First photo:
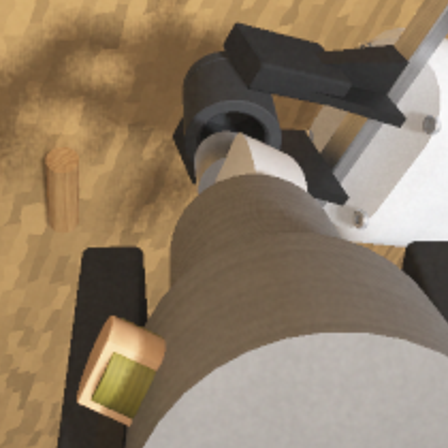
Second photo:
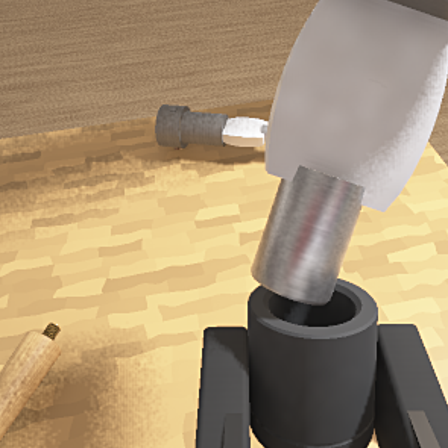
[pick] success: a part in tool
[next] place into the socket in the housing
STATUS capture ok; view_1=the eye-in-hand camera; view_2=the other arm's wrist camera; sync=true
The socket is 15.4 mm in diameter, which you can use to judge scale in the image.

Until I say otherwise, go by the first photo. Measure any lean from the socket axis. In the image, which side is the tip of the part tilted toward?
Left

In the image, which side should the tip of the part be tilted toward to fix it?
Right

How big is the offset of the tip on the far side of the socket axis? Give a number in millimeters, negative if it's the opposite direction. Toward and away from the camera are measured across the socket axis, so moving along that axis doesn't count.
3.3

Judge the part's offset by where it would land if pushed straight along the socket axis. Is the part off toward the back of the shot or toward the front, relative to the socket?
Toward the back

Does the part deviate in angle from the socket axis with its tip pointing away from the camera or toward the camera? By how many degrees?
Away, 21°

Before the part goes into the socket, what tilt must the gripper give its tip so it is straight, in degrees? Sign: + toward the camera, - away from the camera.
+21°

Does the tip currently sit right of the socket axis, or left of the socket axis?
Left

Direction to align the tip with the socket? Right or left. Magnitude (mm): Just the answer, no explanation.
Right, 2.3 mm
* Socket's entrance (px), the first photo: (233, 142)
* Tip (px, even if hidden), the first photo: (225, 162)
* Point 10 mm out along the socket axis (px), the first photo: (236, 169)
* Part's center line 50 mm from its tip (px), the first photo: (252, 253)
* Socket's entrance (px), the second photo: (311, 300)
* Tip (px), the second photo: (288, 286)
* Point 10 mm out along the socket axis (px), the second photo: (312, 247)
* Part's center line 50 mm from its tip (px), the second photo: (381, 15)
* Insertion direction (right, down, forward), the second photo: [0.01, 0.98, 0.18]
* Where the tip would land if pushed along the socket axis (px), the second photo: (288, 300)
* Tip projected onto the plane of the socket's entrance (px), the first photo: (224, 154)
